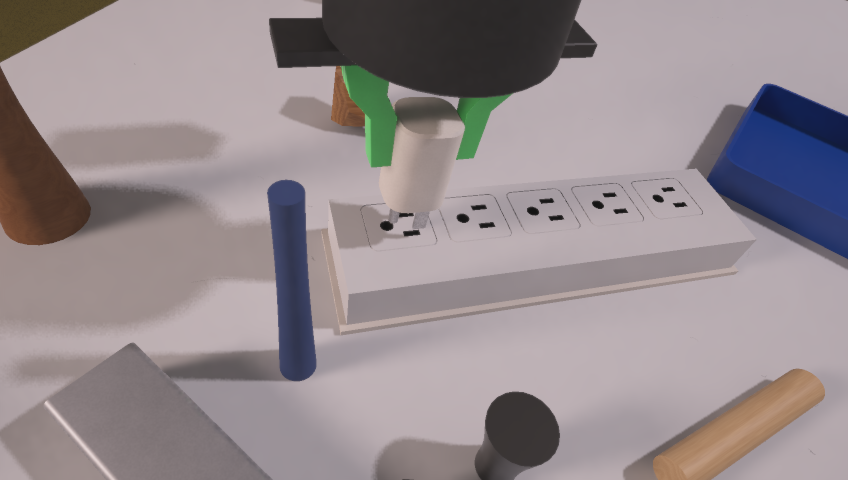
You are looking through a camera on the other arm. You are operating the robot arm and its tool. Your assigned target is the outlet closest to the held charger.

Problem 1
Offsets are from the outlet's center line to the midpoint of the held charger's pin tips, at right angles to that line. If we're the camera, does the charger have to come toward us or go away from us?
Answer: away from us

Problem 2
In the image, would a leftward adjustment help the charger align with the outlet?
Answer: Yes

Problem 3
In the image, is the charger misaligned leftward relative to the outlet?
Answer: No

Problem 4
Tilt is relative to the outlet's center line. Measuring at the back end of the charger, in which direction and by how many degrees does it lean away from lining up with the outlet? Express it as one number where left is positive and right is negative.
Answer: -2°

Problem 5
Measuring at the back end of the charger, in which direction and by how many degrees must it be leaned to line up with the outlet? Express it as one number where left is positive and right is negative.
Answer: +2°
